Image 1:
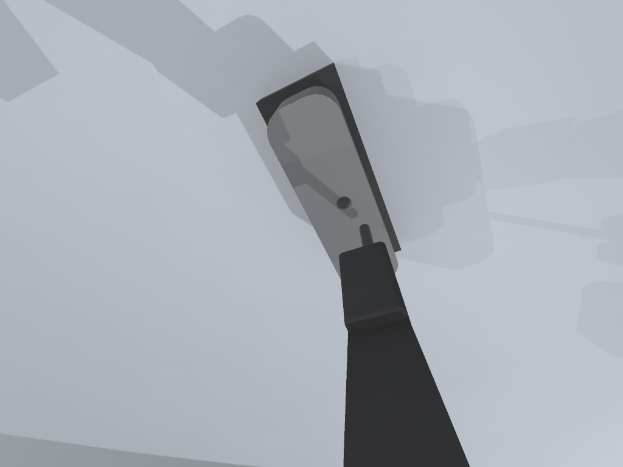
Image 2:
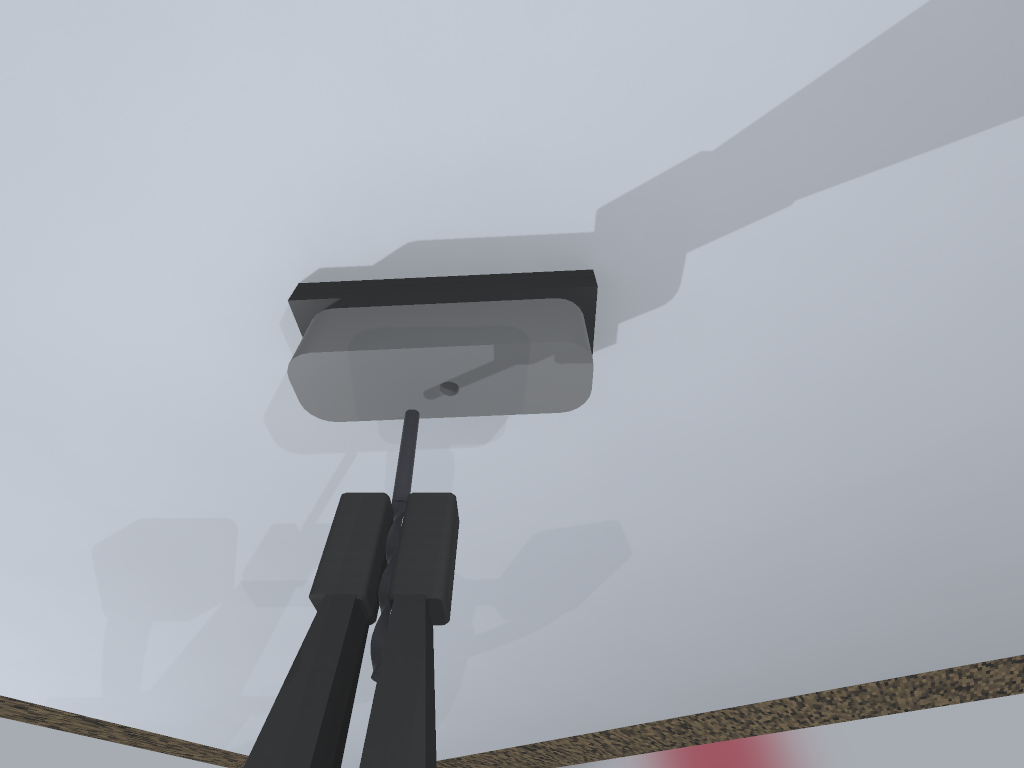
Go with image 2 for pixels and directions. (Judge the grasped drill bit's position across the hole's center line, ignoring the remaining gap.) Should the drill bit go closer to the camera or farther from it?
Closer

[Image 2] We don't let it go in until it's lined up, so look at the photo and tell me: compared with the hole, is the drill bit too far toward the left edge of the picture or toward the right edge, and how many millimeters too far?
Toward the left edge, 7.7 mm

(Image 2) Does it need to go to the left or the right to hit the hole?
right

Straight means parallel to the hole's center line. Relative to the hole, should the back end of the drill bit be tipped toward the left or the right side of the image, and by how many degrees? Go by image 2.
Toward the left side, 3 degrees

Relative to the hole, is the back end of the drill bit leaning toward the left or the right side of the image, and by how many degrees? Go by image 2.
Toward the right side, 3 degrees

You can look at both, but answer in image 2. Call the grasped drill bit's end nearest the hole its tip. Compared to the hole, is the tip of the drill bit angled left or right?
Left.
